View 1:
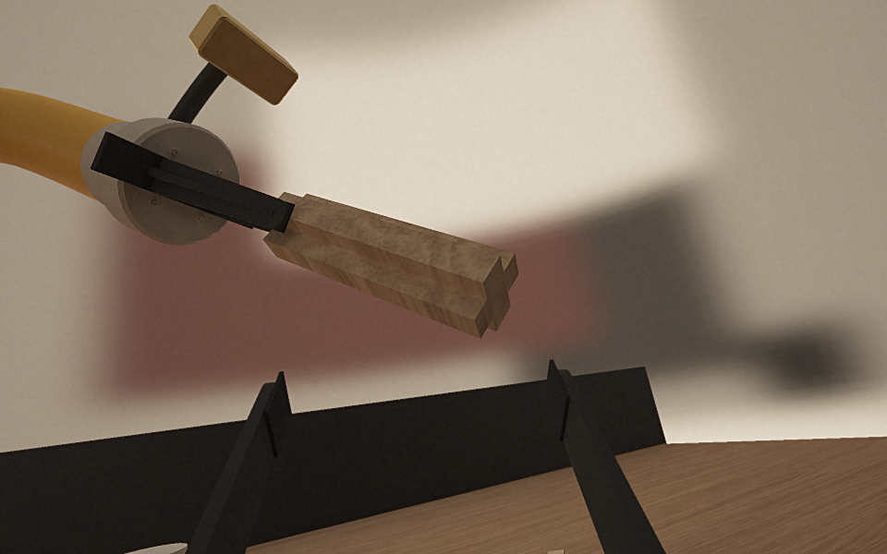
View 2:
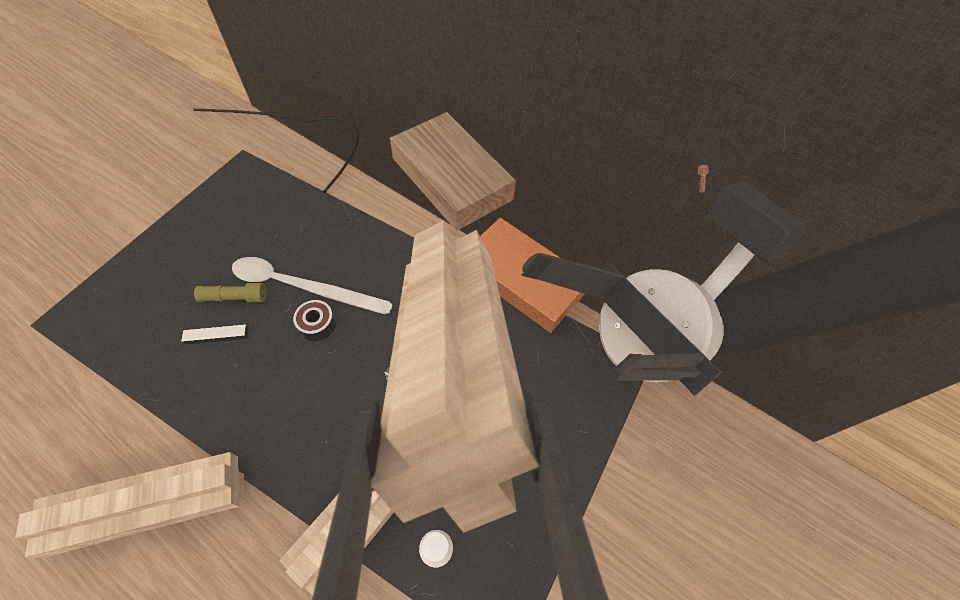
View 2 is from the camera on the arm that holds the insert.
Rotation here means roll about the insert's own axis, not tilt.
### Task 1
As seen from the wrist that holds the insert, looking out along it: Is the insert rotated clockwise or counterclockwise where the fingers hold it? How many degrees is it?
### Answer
Counterclockwise, 26.7 degrees
